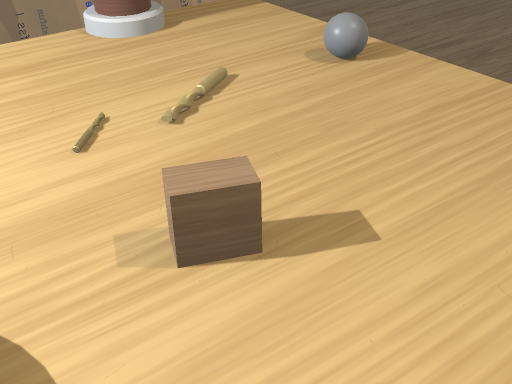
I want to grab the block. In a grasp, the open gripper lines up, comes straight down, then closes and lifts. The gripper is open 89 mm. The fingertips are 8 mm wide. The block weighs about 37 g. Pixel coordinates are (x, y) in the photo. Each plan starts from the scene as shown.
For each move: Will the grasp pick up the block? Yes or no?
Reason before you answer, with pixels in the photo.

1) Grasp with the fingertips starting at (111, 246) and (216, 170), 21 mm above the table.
Way in: clear.
The fingers overlap it by 25 mm from their tips.
They only catch its edge, so the first finger pushes it aside.
Answer: No

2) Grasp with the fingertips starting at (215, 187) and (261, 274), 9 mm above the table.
Way in: clear.
The fingers overlap it by 36 mm from their tips.
Width at the pads: 29 mm
Once gripped, the pads press on it head-on.
Weight: about 37 g
Center of mass: (212, 211), 13 mm horizontally from the middle of where it's gripped
The pads can hold that.
Answer: Yes
